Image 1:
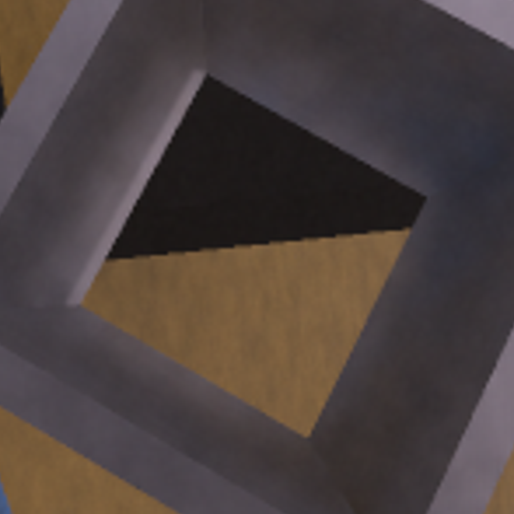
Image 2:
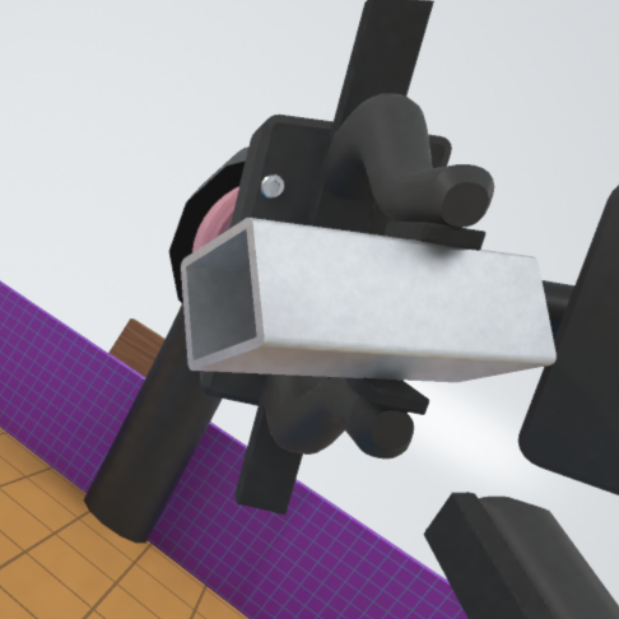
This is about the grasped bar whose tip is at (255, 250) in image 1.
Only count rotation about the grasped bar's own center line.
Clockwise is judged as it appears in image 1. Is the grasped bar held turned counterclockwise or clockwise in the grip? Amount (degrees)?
28.5° clockwise

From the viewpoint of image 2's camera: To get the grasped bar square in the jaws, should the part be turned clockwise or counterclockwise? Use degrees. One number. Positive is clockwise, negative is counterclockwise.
28.5

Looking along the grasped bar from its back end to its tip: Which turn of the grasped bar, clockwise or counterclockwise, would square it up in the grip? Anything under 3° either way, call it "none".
counterclockwise
